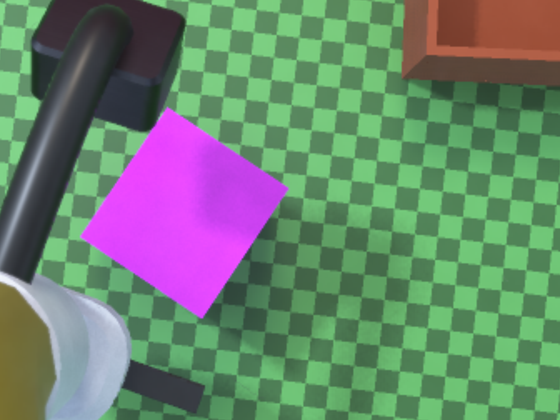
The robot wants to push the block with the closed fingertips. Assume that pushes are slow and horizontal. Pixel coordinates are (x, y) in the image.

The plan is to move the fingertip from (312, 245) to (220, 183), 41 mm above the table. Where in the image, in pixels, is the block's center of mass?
(185, 218)

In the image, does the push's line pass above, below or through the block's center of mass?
Above it

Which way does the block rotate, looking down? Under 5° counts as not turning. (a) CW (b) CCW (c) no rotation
b
